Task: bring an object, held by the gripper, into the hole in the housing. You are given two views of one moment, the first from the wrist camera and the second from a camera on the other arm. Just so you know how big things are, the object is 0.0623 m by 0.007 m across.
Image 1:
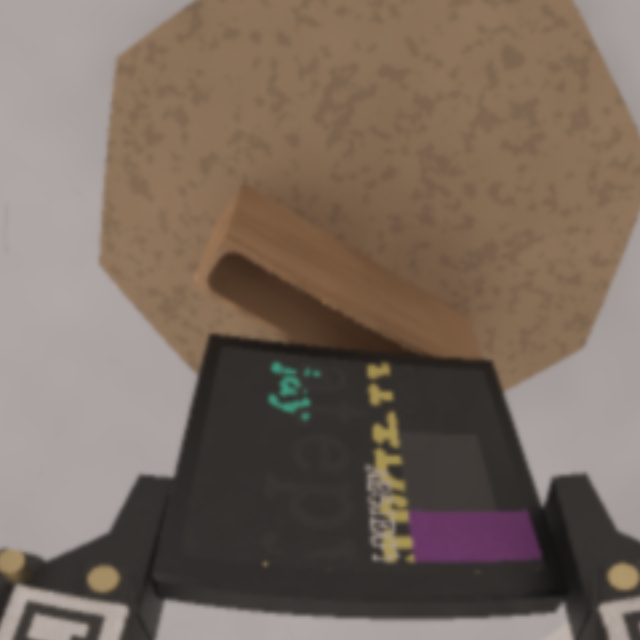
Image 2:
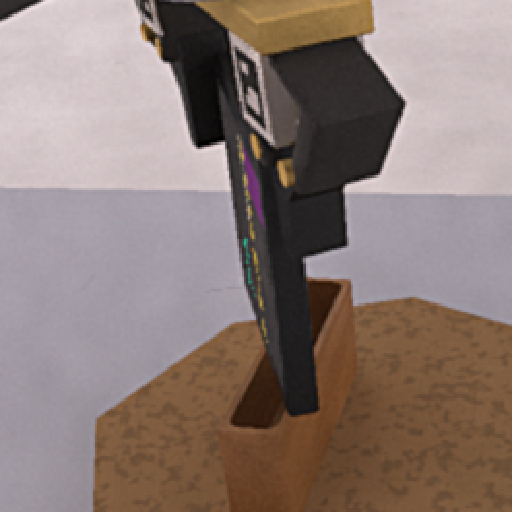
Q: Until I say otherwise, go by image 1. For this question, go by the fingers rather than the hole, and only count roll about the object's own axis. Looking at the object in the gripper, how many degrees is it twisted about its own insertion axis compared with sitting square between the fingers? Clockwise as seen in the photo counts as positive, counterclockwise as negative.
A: 9°
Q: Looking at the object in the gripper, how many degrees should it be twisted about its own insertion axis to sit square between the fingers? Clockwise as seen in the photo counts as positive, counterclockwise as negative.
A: -9°
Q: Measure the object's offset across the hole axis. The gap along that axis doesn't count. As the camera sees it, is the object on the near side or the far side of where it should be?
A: the far side
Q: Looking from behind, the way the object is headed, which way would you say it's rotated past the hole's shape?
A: Counterclockwise.
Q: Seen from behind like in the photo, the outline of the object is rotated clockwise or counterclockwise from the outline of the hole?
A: counterclockwise
